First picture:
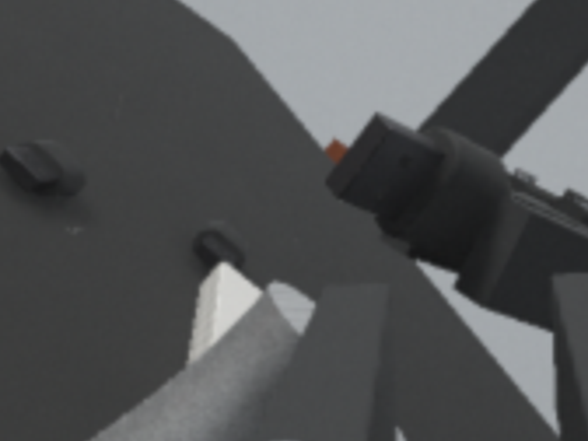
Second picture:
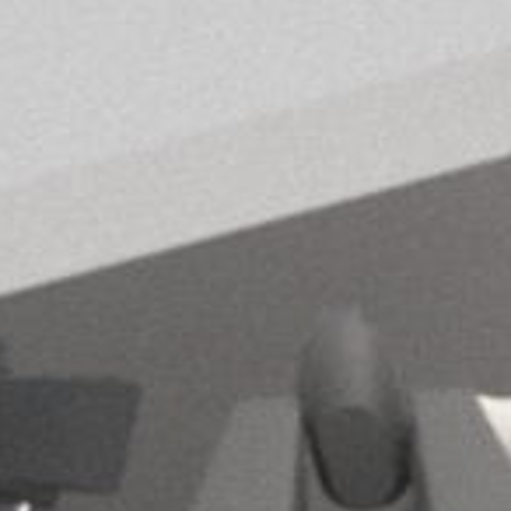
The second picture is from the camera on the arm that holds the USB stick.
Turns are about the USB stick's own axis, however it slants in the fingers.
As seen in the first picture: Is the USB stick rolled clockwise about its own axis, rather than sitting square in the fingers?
Yes
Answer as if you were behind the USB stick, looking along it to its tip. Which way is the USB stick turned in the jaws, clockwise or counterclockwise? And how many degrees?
13.0° counterclockwise
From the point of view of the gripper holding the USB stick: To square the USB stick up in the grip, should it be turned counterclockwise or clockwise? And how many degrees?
13.0° clockwise
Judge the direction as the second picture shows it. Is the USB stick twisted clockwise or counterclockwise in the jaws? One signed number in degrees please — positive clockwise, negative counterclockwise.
-13.0
